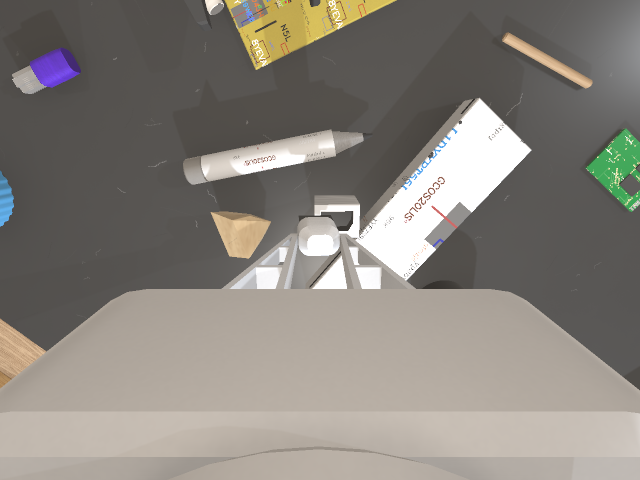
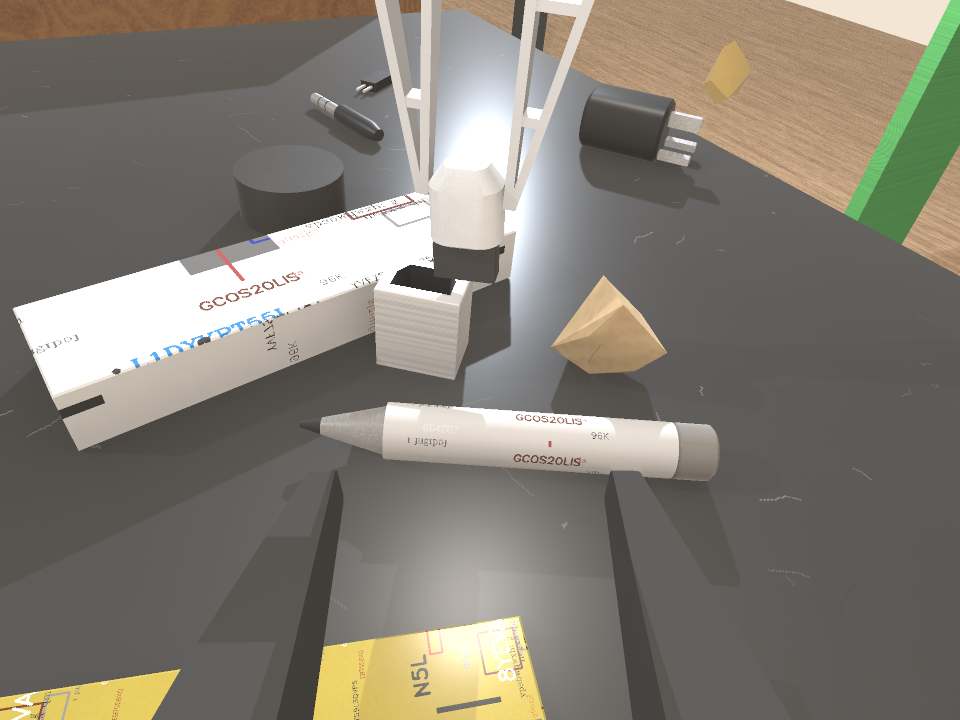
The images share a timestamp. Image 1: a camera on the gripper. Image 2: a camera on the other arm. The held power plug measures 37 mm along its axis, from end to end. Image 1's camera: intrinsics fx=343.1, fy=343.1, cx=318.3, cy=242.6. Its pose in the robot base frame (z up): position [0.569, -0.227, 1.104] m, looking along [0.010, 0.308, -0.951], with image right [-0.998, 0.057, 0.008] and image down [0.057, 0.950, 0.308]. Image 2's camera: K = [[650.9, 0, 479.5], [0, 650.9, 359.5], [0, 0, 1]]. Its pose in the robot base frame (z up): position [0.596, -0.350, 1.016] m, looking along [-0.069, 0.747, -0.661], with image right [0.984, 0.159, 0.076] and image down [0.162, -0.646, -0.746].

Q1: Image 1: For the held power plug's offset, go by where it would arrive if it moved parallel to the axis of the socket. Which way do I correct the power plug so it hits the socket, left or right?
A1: right
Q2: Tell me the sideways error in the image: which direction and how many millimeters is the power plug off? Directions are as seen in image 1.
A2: Left, 14.4 mm
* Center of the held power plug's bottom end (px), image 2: [468, 270]
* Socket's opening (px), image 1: [337, 221]
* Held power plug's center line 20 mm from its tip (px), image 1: [317, 234]
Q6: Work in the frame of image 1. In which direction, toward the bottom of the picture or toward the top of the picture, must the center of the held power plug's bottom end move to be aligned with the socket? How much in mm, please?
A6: 0.8 mm up
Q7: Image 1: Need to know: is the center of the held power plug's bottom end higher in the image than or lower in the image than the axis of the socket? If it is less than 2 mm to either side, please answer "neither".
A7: neither
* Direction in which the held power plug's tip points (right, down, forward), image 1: [-0.09, -0.32, 0.94]
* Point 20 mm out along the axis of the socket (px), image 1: [339, 229]
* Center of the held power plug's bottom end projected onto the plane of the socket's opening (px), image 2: [467, 285]
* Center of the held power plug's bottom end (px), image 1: [314, 225]
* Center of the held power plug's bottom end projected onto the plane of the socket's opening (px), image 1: [314, 222]
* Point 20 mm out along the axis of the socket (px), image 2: [426, 226]
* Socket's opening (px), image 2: [425, 278]
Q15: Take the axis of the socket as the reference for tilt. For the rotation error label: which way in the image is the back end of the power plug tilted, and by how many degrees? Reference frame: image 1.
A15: Right, 5°
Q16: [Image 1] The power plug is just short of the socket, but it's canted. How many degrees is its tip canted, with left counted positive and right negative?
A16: +5°
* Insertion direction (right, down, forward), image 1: [-0.01, -0.31, 0.95]
